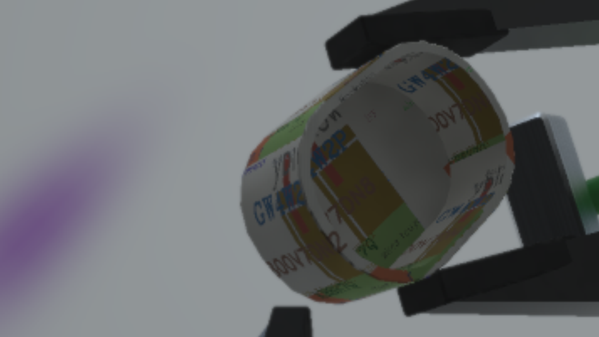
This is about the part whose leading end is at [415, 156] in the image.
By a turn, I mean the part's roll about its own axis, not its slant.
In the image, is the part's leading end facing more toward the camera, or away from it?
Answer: Toward
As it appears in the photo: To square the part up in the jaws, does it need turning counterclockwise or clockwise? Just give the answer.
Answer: Clockwise
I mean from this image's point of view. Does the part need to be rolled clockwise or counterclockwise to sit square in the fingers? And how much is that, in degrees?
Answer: Clockwise, 26°
